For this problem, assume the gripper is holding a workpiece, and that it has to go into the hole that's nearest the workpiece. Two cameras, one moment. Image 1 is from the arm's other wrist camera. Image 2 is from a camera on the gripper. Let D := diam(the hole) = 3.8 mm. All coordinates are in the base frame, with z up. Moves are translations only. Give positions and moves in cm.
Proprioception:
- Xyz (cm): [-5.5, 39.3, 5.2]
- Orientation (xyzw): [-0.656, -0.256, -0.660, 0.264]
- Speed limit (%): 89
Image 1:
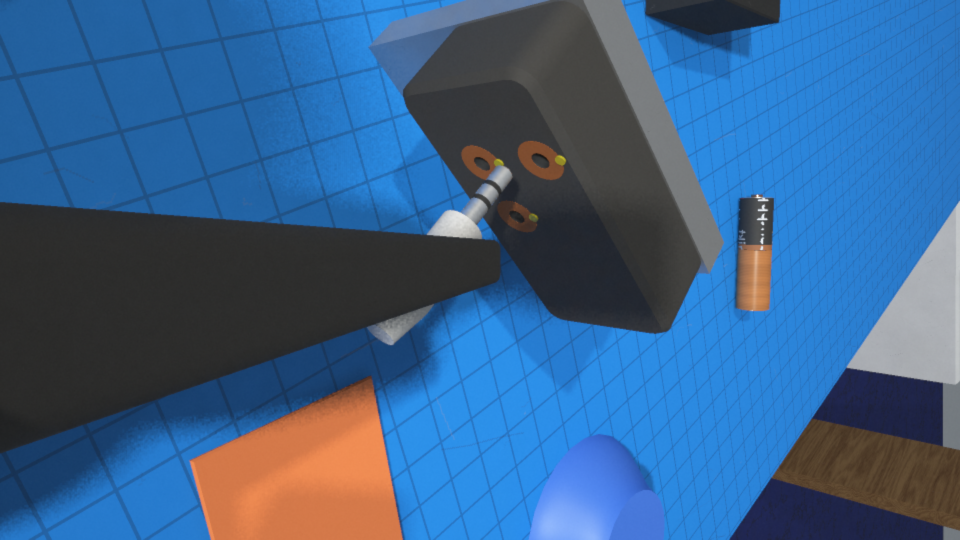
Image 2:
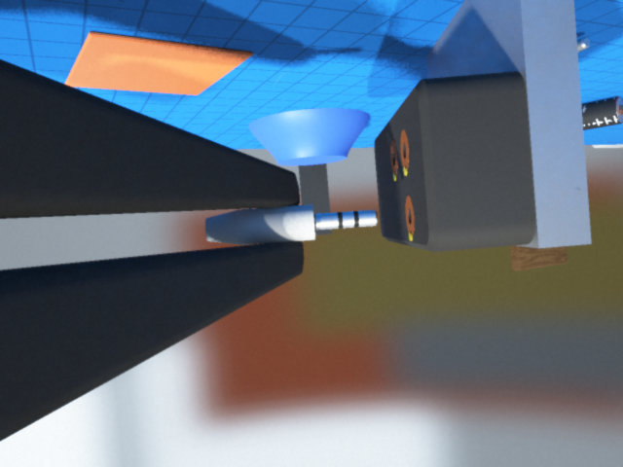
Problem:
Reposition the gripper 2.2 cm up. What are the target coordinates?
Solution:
[-5.5, 39.3, 7.4]
